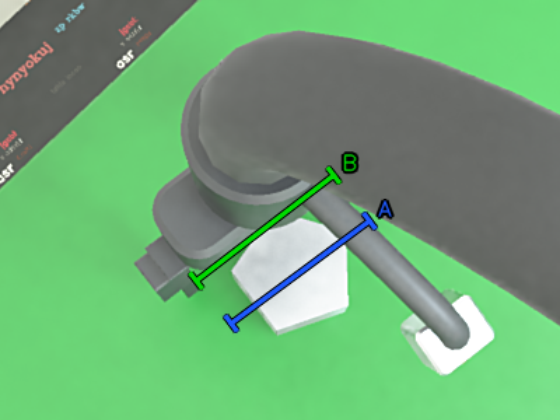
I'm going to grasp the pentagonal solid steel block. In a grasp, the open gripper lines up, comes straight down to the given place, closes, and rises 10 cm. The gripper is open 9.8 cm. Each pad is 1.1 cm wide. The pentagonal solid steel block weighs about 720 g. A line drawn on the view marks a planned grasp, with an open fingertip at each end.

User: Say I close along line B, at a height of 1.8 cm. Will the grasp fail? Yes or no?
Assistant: Yes
